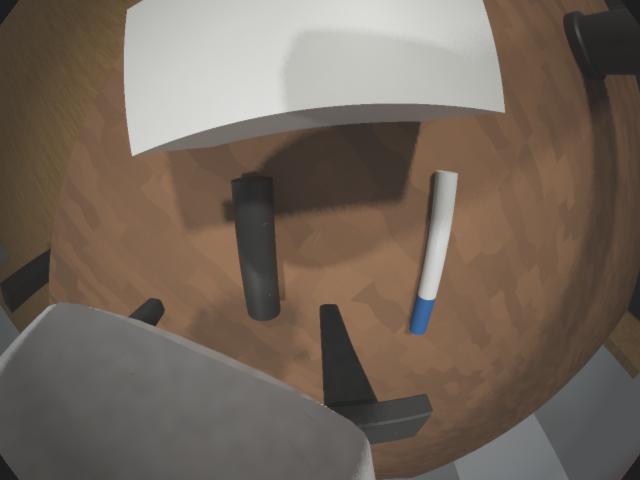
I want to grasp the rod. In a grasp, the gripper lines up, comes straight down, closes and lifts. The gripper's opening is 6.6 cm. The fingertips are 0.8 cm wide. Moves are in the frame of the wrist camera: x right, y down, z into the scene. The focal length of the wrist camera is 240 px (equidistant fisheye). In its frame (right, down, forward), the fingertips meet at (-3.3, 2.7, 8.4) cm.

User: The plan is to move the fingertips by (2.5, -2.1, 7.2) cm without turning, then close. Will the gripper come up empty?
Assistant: Yes.

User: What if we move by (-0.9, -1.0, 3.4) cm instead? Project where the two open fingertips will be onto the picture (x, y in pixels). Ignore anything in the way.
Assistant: (184, 272) and (302, 272)

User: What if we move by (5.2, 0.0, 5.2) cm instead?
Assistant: (296, 288) and (406, 283)

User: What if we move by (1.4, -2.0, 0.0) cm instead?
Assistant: (187, 259) and (359, 257)
